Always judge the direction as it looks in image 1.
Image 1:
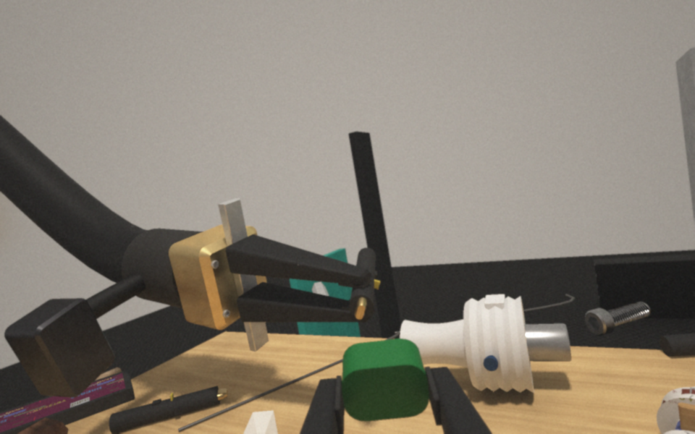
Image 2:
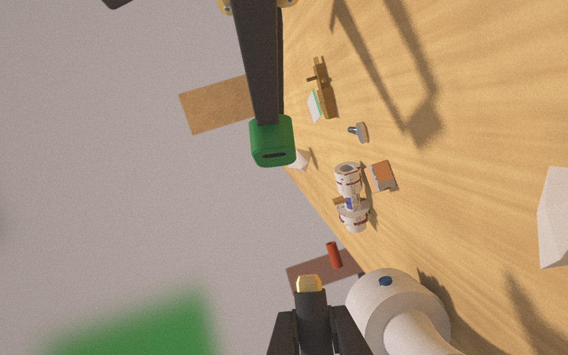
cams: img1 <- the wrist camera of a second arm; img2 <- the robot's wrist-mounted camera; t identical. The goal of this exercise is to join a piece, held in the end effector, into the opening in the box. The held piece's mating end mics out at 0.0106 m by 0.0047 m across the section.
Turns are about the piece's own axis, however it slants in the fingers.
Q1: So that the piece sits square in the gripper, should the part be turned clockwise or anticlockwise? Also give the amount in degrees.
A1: 20.3° anticlockwise
